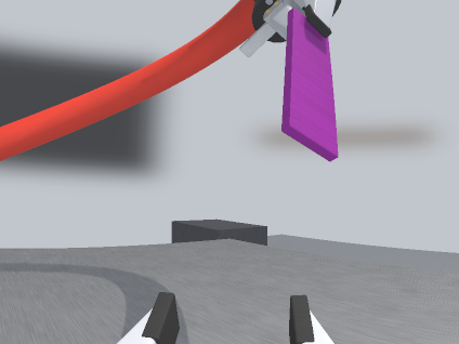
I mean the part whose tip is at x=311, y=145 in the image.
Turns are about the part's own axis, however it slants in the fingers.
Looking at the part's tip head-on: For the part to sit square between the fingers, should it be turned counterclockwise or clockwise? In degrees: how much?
5° clockwise
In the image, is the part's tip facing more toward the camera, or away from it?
toward
